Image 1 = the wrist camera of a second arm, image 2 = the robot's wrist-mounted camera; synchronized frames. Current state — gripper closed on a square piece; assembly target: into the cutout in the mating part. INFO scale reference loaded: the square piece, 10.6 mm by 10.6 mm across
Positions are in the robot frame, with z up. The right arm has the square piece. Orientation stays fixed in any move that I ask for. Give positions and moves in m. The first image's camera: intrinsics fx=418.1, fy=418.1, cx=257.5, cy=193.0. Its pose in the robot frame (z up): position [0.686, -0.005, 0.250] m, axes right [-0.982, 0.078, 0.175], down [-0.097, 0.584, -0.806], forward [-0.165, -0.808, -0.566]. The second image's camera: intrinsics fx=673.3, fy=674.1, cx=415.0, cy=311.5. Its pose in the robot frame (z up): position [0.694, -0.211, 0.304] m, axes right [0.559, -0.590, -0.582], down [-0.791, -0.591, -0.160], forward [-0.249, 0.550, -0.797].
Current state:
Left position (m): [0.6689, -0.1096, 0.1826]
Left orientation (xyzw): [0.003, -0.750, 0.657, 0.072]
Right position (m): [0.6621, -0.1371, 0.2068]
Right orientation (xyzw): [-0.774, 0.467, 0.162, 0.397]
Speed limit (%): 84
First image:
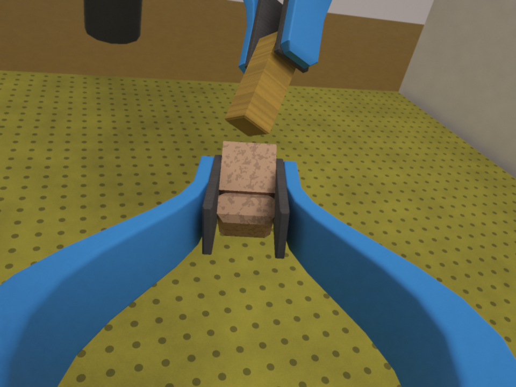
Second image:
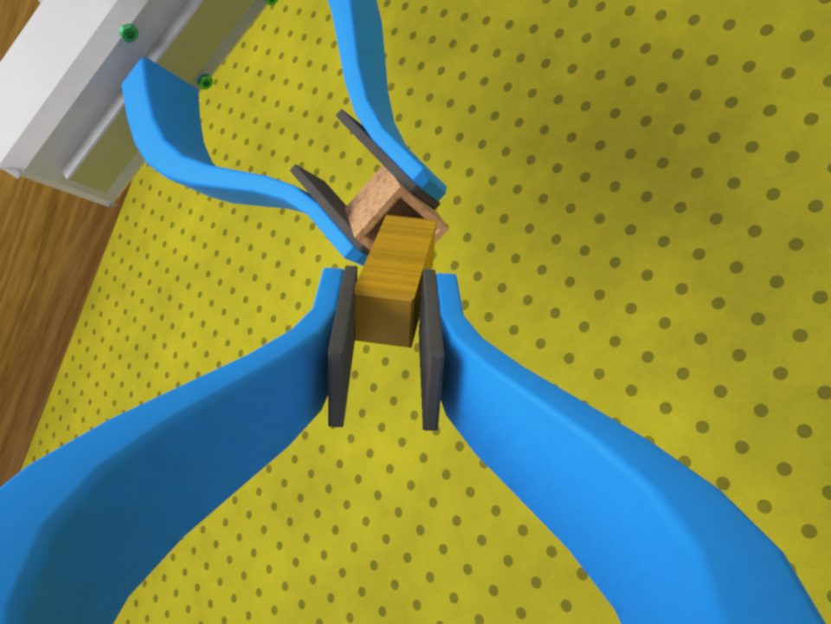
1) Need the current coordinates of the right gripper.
[0.6621, -0.1371, 0.2068]

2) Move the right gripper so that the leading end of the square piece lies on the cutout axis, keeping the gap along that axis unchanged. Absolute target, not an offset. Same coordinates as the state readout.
[0.6605, -0.1376, 0.2060]

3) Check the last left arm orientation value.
[0.003, -0.750, 0.657, 0.072]
